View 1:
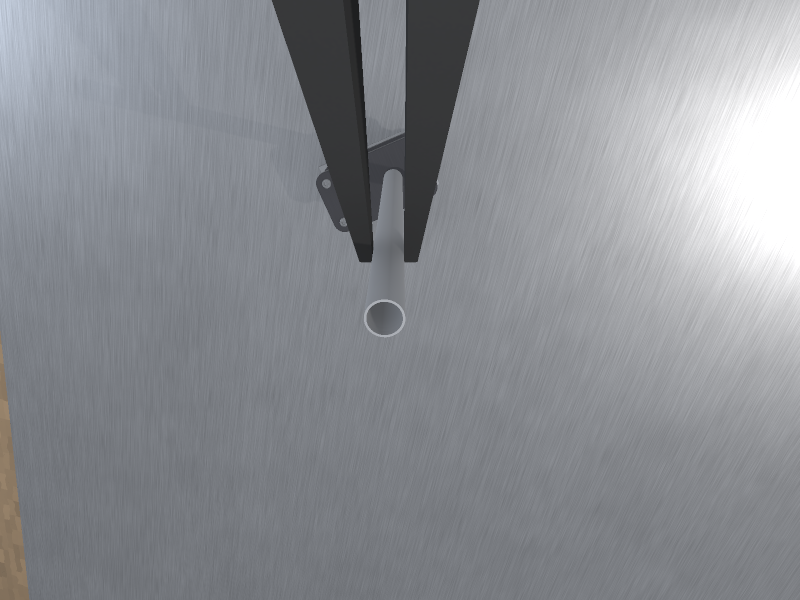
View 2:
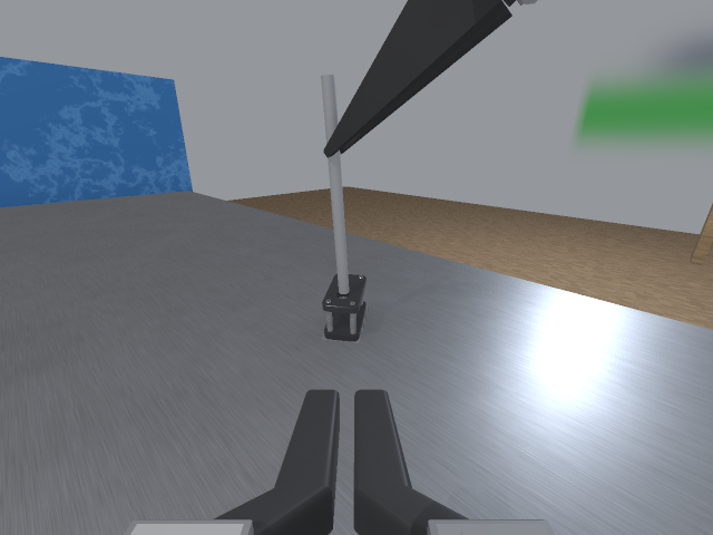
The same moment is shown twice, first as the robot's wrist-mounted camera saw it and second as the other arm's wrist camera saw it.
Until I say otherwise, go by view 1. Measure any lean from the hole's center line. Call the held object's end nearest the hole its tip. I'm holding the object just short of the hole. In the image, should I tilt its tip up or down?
Down

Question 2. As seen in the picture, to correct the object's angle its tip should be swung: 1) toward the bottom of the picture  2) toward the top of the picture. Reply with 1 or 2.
1

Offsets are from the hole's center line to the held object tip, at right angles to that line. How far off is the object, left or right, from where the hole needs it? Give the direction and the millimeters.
0.9 mm left
